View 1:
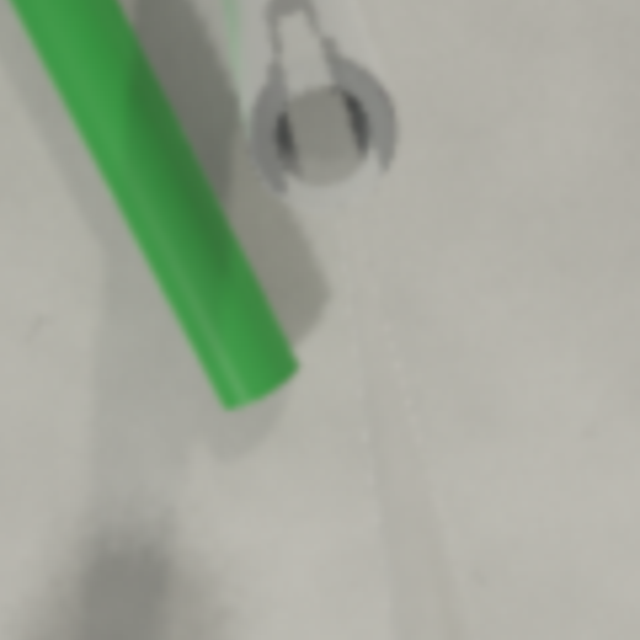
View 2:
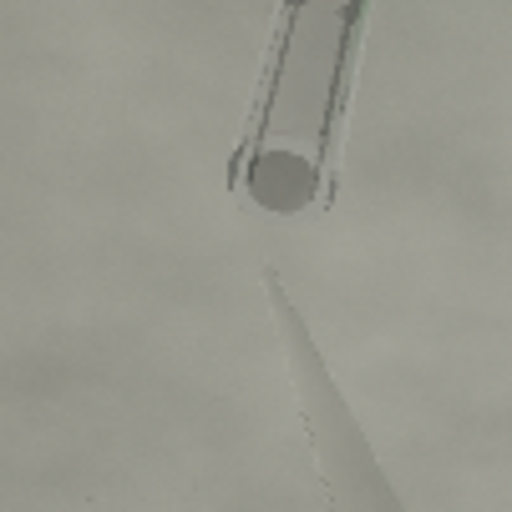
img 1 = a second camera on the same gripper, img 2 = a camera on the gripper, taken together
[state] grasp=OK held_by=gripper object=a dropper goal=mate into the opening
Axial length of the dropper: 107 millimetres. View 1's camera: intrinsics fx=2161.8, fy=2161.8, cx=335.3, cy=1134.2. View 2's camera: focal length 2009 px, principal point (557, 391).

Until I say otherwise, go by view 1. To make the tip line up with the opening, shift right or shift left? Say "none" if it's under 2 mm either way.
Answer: none
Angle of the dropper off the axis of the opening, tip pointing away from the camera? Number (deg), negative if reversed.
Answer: -18
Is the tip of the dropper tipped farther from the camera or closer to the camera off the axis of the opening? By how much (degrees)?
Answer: 18° closer
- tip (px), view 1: (348, 223)
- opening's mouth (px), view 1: (323, 137)
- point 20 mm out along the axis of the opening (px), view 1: (349, 236)
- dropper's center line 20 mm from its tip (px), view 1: (391, 430)
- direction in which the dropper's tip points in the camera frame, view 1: [-0.13, -0.86, 0.49]
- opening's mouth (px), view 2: (281, 181)
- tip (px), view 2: (262, 263)
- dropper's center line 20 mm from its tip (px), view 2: (308, 373)
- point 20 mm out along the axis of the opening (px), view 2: (257, 280)
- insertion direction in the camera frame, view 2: [0.00, -0.55, 0.83]
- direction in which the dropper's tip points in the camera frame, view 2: [-0.31, -0.53, 0.79]
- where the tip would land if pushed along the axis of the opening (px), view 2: (283, 179)
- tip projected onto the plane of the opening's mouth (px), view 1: (326, 139)
